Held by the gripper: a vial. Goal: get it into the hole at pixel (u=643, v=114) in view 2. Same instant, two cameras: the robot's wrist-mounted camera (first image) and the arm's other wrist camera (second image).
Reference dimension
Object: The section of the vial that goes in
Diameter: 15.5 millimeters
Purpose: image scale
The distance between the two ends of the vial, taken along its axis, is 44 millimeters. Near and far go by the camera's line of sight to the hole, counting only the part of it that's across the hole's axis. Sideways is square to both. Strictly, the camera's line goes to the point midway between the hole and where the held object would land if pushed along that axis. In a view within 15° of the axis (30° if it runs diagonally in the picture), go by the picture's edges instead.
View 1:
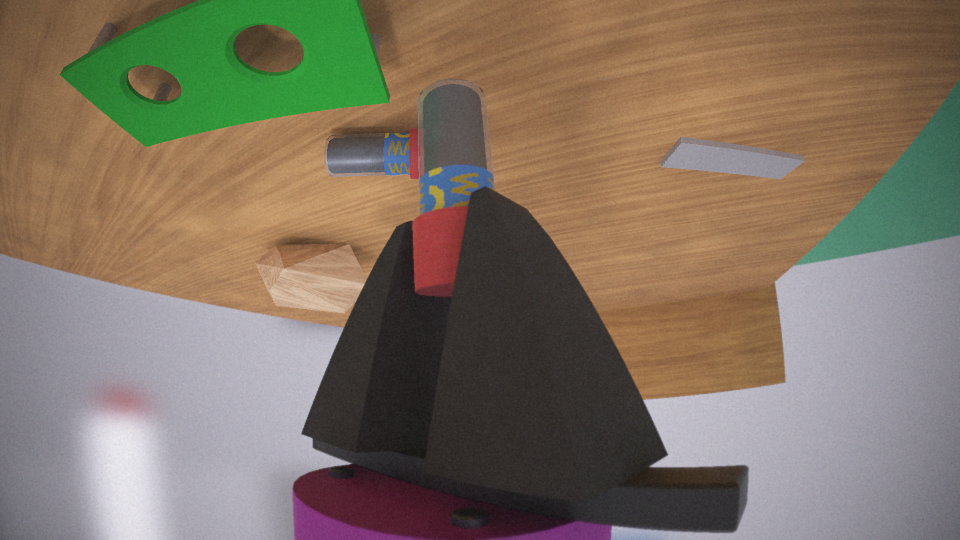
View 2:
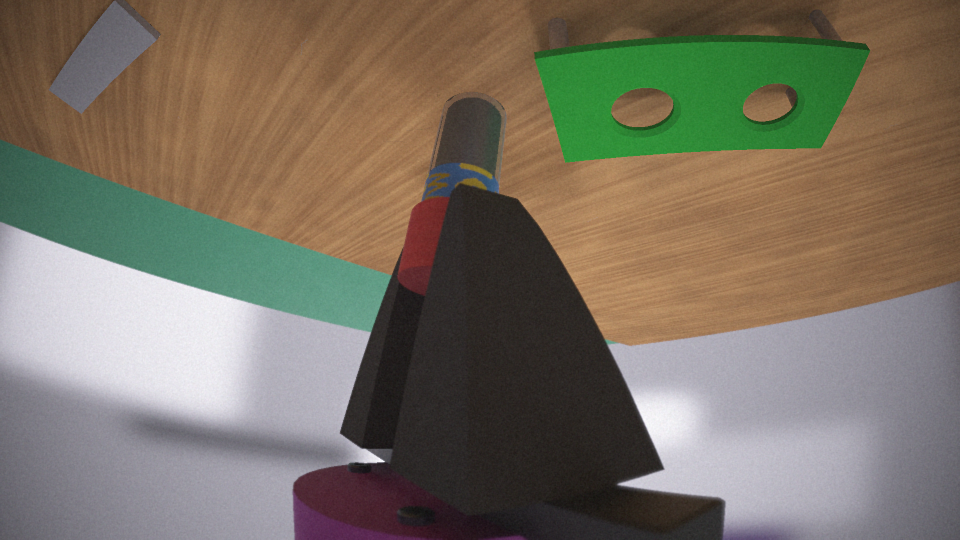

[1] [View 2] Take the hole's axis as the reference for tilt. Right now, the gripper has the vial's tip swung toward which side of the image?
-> Right

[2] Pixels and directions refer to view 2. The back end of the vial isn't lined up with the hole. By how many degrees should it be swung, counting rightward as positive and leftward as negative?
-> +3°

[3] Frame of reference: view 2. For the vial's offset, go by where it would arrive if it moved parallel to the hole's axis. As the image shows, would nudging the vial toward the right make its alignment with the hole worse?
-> No

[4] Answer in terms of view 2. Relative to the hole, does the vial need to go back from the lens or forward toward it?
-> Back from the lens, 11.1 mm.

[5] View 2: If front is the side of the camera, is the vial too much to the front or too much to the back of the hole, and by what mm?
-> Too much to the front, 11.1 mm.

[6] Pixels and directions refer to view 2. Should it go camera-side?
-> No.

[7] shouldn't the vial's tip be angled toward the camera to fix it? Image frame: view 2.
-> yes

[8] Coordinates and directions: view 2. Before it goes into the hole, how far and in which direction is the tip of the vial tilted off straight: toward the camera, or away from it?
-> 3° away from the camera
